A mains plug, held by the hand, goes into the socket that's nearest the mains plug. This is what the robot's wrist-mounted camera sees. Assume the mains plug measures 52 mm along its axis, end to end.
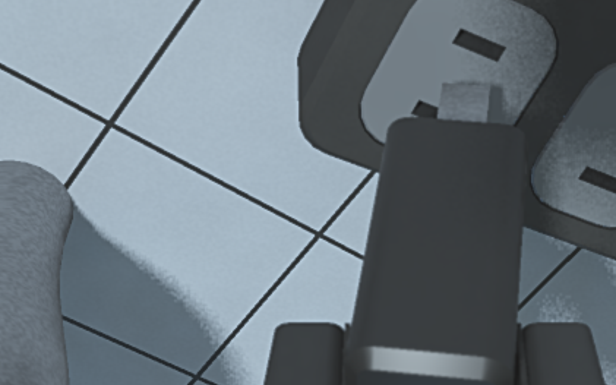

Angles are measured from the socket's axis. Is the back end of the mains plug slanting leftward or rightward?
It slants leftward.
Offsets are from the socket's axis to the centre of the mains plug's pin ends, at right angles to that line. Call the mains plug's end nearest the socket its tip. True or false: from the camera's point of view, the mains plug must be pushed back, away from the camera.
False
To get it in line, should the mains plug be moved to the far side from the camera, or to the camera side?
To the camera side, 0.6 mm.
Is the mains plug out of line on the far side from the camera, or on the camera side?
On the far side from the camera, 0.6 mm.
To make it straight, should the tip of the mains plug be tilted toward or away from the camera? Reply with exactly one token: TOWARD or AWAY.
AWAY
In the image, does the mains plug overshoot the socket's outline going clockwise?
No.
